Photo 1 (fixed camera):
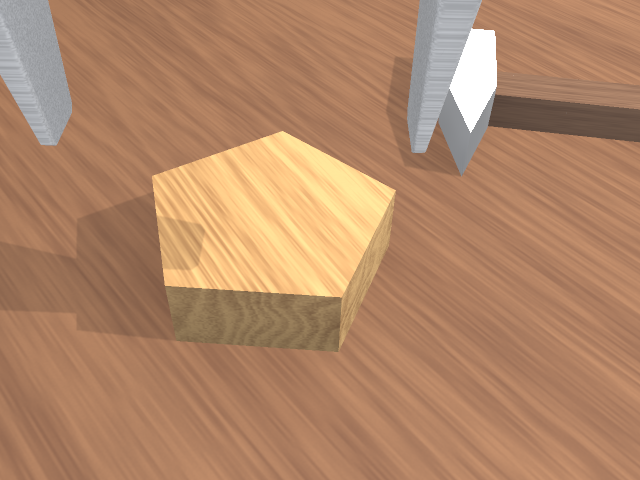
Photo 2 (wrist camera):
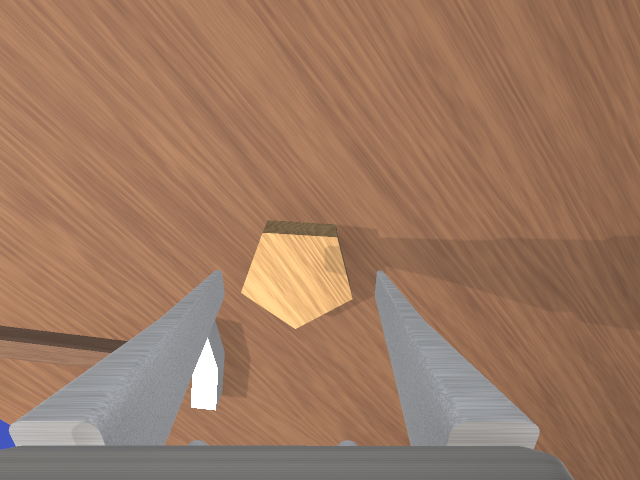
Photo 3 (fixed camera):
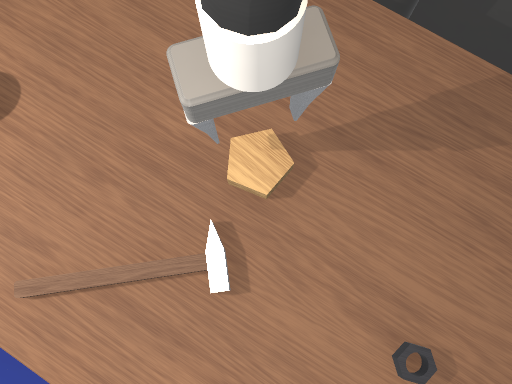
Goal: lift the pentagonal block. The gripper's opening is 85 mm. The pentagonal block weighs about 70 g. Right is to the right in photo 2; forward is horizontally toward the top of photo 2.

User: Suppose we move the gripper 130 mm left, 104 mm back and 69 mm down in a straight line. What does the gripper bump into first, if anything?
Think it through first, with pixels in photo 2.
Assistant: Path of the gripper's tip: (299, 283) to (157, 347)
Height above the table: 75 mm to 5 mm
After 161 mm, a finger hits the hammer at (113, 353).
Answer: The hammer
